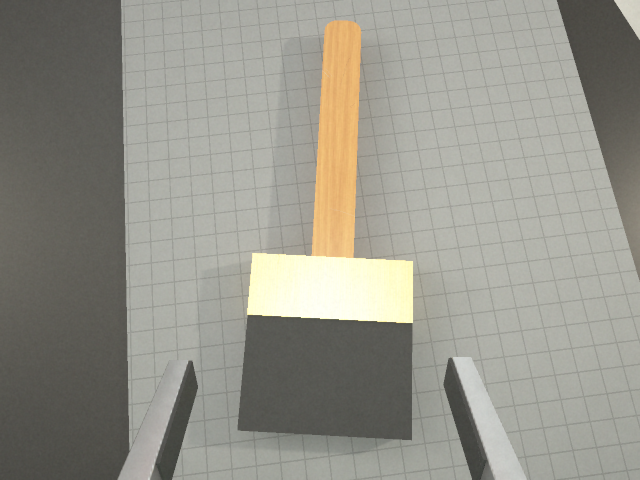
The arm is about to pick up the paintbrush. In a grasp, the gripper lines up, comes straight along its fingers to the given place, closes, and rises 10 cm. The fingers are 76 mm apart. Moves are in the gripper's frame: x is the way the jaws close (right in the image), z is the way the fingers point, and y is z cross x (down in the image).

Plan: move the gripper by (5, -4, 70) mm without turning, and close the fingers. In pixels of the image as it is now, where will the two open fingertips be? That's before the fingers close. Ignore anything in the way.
(242, 243) and (417, 241)

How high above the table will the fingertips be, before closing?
11 mm

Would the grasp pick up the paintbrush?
Yes.
